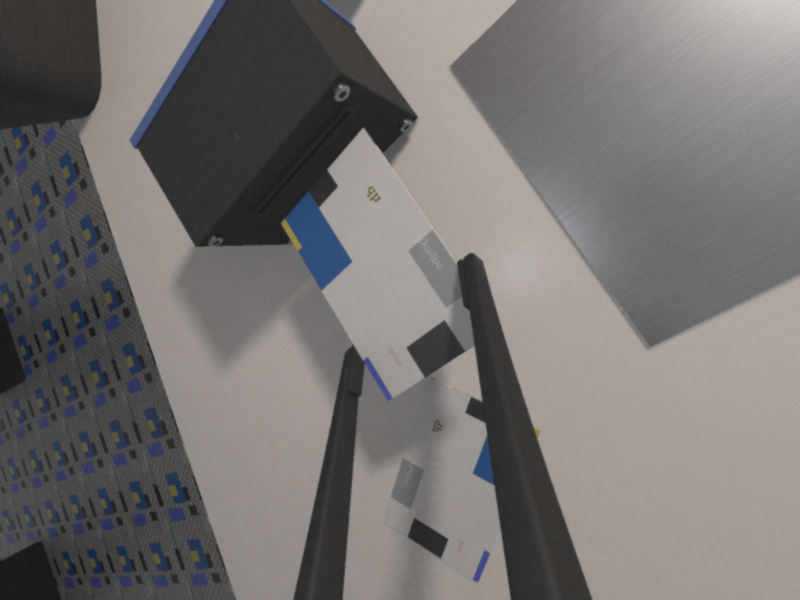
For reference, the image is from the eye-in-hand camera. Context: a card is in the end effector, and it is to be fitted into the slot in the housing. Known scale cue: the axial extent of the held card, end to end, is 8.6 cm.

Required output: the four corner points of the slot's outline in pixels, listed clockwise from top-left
(346, 111), (350, 113), (261, 213), (257, 213)
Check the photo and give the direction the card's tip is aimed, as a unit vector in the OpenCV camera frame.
[-0.53, -0.83, 0.19]
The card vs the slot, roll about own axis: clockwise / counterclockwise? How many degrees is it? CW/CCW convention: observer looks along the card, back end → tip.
3 degrees counterclockwise
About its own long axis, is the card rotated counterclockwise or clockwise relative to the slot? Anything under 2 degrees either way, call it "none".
counterclockwise
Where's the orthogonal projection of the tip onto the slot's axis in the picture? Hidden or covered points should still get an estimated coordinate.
(308, 178)
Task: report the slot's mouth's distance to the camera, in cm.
17.7 cm
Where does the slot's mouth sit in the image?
(300, 166)
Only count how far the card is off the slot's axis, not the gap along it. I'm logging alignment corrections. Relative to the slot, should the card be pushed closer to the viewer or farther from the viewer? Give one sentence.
It should be pushed closer to the viewer.
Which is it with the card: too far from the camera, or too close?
Too far from the camera, 4.8 mm.
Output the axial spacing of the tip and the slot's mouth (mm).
6.0
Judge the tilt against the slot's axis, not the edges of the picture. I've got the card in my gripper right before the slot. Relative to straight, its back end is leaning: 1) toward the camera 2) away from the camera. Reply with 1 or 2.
1
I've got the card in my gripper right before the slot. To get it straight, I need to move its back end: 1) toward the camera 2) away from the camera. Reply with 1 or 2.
2
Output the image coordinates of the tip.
(319, 179)
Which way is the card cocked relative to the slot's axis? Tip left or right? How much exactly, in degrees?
1 degree right
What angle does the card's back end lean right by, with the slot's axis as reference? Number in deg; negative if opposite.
-1
